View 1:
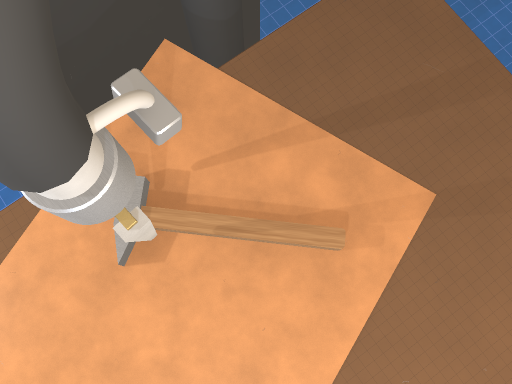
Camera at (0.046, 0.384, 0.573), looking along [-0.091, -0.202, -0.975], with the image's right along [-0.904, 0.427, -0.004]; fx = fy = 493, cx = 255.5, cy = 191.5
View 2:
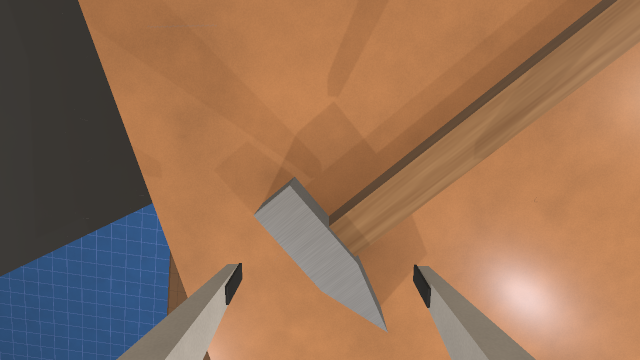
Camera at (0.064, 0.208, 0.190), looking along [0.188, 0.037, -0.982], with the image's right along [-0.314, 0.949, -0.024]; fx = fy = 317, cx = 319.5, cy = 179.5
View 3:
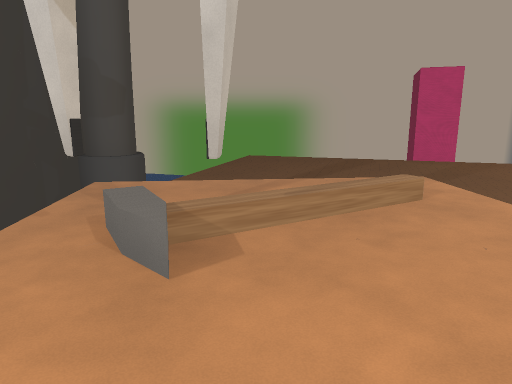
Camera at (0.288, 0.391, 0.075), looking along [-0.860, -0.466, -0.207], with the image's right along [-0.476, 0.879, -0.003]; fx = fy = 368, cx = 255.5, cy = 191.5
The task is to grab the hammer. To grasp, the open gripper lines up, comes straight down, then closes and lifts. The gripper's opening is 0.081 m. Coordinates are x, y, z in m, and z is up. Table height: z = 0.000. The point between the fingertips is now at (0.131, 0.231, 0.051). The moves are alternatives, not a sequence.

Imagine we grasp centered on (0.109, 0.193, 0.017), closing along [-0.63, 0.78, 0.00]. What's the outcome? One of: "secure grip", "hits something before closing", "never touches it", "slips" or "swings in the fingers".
slips

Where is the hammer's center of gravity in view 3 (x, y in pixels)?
(166, 217)

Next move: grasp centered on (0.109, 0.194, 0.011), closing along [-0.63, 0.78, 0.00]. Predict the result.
A finger catches its edge, and pushes it aside.

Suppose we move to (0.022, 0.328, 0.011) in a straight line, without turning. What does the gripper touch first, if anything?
The hammer

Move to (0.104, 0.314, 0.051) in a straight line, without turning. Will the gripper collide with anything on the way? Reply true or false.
false

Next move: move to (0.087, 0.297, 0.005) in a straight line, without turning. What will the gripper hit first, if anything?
The hammer
